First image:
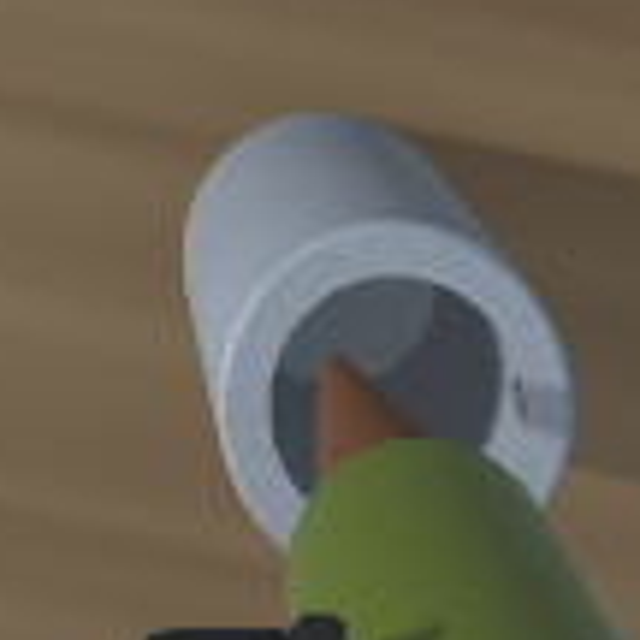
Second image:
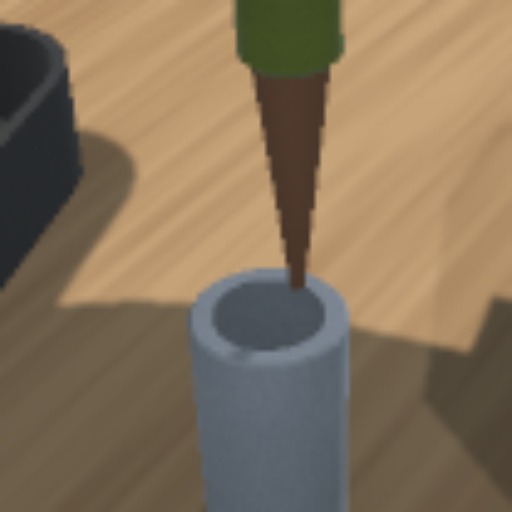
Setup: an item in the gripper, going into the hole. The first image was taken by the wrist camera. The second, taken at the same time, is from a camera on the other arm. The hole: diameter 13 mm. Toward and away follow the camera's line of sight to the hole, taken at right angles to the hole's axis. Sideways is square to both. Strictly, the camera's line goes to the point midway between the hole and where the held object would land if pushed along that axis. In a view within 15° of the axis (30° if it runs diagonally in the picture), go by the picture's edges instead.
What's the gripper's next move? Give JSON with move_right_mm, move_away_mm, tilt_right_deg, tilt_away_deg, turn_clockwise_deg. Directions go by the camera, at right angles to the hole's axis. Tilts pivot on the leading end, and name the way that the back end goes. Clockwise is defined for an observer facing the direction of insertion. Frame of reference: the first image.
{"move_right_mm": 2.1, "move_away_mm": 3.5, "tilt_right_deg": 0, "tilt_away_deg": 0, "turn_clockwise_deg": 0}
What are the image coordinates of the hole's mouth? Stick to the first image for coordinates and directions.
[396, 407]
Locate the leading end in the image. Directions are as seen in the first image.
[335, 371]
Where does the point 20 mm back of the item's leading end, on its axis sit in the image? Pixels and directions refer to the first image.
[388, 497]
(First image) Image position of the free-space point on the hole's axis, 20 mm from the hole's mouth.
[459, 538]
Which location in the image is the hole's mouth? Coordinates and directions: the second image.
[268, 313]
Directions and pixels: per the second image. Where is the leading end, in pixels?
[297, 286]
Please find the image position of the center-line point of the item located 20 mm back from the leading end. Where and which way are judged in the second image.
[293, 135]
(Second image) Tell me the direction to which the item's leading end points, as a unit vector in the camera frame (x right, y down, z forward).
[0.08, 0.66, 0.74]
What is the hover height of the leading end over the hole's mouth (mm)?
2.1
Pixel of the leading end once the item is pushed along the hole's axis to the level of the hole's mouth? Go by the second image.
[297, 300]
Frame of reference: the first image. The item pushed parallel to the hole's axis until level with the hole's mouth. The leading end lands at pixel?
[330, 360]
